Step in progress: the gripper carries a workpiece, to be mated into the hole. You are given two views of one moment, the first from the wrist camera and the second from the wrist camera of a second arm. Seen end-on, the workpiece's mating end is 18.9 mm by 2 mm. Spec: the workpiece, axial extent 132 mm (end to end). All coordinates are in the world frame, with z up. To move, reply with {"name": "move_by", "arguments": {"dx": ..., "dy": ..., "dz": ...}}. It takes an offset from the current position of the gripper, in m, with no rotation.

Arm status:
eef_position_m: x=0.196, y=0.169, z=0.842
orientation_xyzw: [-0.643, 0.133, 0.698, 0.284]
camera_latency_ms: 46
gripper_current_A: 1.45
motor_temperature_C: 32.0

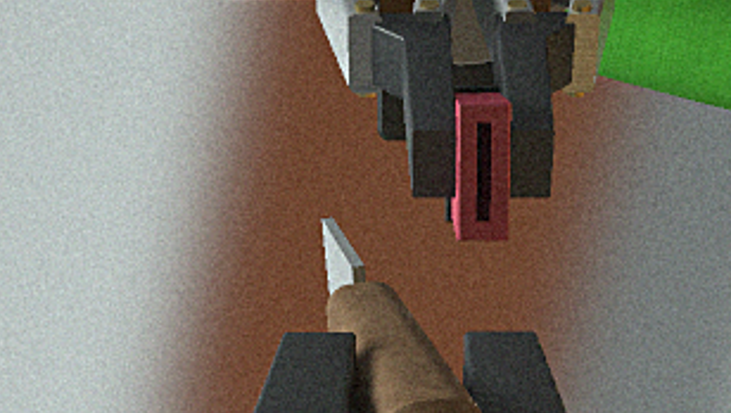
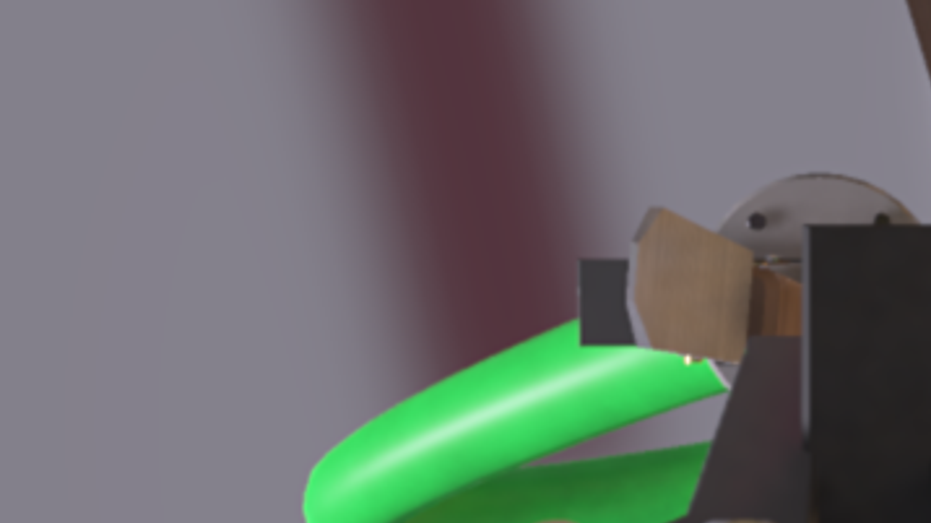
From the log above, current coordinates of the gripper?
x=0.196, y=0.169, z=0.842
